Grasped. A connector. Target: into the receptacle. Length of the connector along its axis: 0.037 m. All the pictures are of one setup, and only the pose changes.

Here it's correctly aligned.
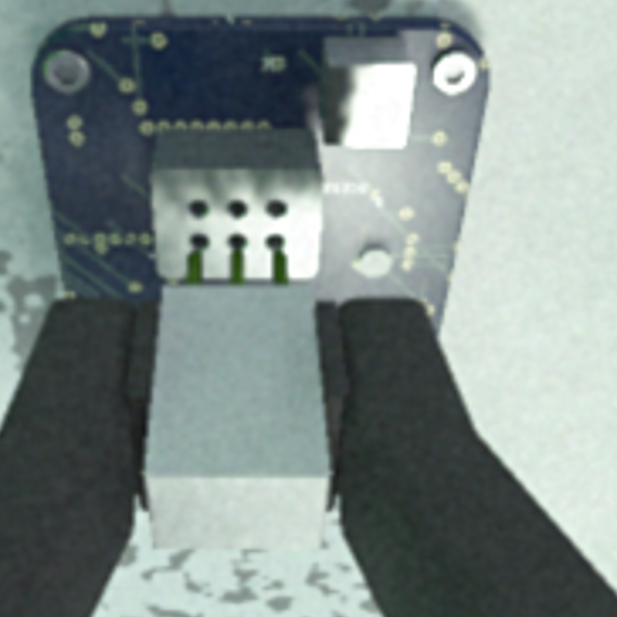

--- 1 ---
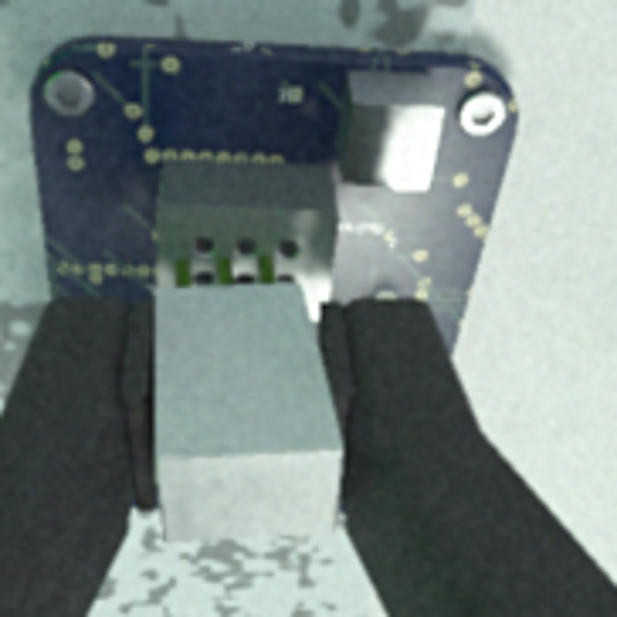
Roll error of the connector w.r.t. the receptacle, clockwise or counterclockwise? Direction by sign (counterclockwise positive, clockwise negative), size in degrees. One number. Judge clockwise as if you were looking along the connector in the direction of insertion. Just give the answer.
3

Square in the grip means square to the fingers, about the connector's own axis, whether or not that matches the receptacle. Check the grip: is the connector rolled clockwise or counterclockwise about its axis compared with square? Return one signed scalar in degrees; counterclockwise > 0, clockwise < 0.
0

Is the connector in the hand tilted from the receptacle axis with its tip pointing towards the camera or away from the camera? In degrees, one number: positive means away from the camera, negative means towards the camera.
5

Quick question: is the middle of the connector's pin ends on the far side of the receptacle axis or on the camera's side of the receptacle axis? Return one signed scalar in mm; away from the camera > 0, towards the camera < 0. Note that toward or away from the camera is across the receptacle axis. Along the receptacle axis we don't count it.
1.8

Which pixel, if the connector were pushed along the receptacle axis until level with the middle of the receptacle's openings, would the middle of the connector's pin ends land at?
(224, 277)

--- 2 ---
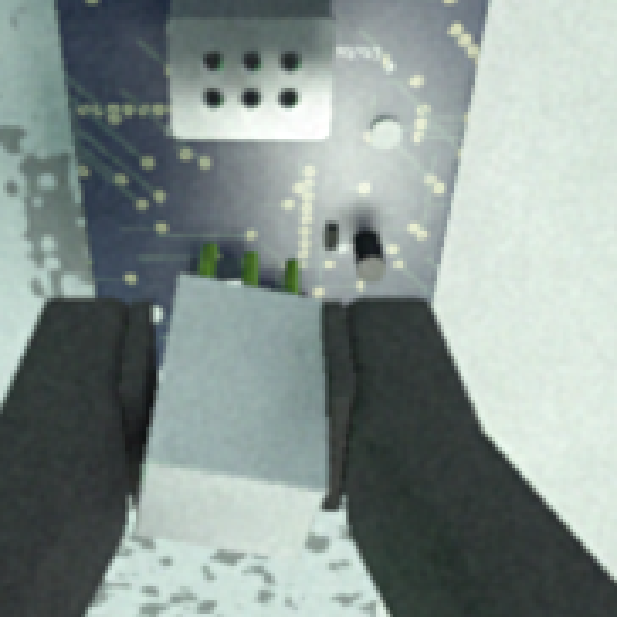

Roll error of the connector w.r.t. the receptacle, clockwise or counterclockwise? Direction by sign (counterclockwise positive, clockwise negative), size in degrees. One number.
-11

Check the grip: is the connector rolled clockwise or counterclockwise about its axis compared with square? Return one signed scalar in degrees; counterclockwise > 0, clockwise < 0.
-11

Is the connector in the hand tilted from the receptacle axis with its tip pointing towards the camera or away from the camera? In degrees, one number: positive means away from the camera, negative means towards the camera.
0

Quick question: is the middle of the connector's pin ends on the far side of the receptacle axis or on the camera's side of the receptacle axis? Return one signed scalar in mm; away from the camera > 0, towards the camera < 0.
13.5

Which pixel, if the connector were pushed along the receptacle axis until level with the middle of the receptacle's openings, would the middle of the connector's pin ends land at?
(245, 171)

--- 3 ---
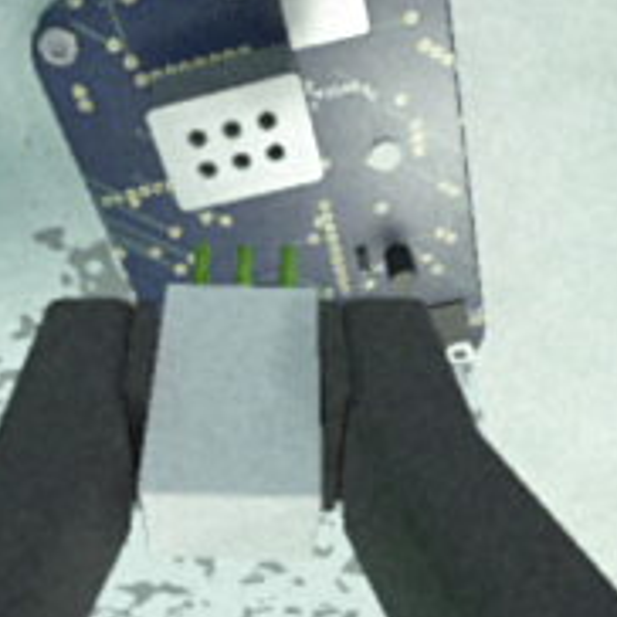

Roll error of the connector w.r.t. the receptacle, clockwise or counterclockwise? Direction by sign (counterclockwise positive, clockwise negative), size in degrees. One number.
-15

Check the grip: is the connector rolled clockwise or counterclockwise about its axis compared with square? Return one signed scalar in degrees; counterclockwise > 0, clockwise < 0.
0

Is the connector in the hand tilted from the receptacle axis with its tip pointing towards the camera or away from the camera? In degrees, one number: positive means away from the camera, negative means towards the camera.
-5

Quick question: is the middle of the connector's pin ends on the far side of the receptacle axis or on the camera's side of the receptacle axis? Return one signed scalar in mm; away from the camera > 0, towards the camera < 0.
1.8

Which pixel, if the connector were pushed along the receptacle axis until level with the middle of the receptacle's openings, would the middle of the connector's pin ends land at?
(243, 157)

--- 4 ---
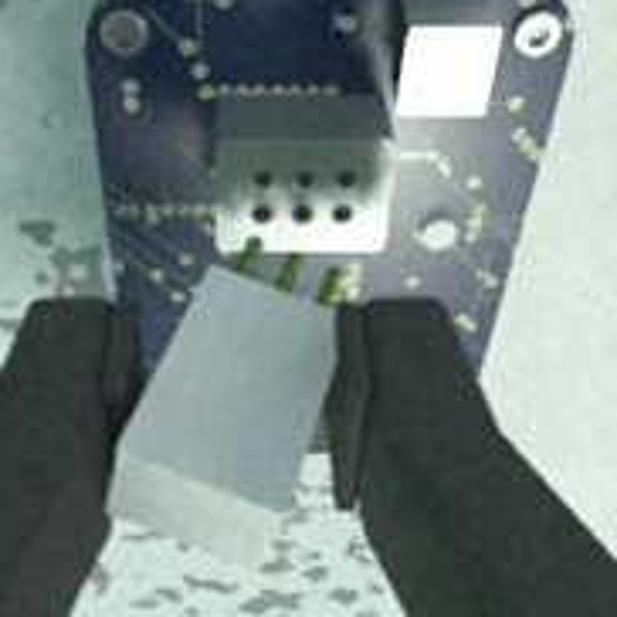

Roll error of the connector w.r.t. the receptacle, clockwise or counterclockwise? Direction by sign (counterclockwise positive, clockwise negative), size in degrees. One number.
-13

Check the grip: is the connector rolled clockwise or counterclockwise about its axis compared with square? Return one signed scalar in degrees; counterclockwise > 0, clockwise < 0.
-13

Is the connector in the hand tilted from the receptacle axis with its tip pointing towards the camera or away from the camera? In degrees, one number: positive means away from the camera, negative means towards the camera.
2

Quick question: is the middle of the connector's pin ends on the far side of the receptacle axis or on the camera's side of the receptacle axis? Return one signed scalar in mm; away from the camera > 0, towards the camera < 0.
4.5

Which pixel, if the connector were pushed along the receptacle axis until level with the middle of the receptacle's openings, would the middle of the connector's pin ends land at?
(286, 229)

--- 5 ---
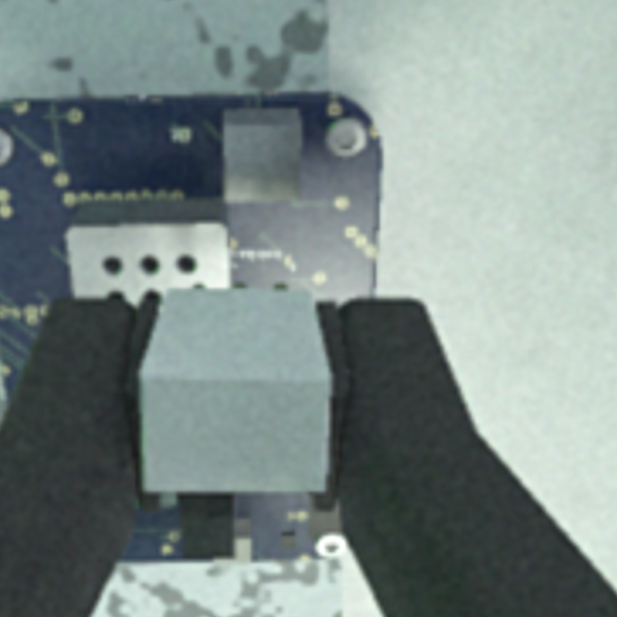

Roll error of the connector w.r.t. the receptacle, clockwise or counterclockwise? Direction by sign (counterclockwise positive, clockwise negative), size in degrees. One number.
-2

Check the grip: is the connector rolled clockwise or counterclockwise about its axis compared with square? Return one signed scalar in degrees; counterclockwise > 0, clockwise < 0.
0

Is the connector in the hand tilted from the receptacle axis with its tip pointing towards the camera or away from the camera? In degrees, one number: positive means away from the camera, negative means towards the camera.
9

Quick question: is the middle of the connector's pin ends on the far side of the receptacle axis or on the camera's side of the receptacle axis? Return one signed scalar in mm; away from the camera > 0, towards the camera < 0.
-3.0

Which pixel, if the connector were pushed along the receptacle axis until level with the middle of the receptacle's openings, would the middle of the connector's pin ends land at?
(239, 272)
